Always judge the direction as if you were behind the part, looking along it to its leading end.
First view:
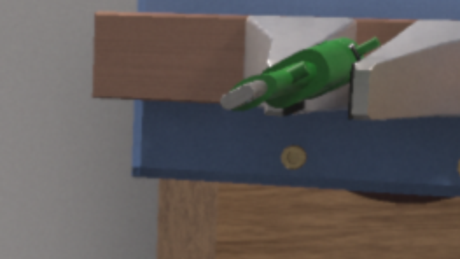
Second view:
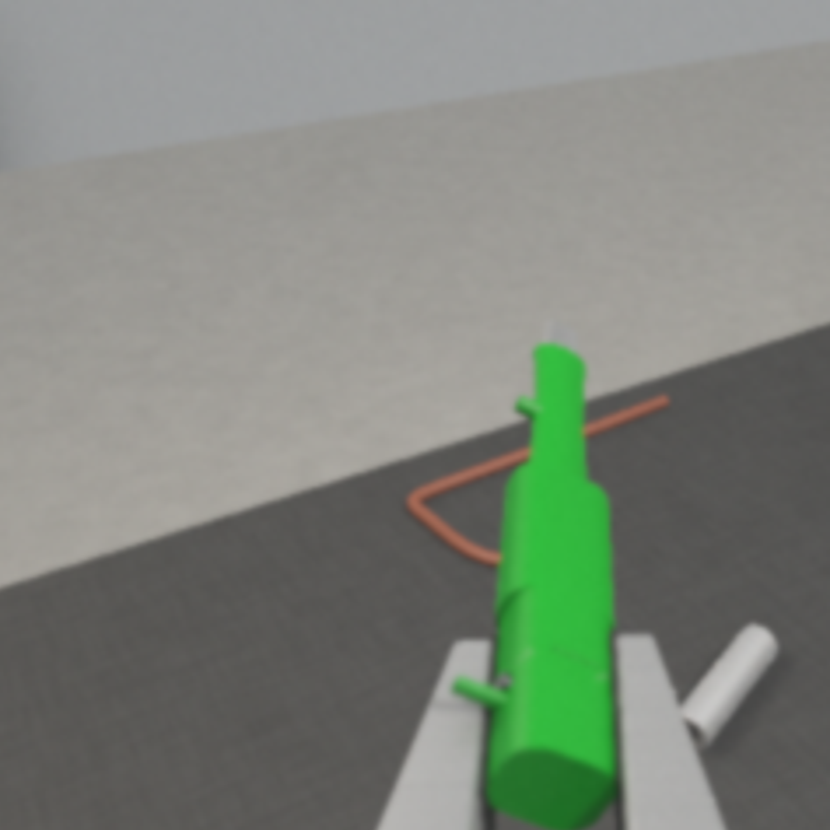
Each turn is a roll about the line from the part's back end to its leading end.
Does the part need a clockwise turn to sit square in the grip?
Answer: No

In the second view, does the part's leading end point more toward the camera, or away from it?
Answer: Away
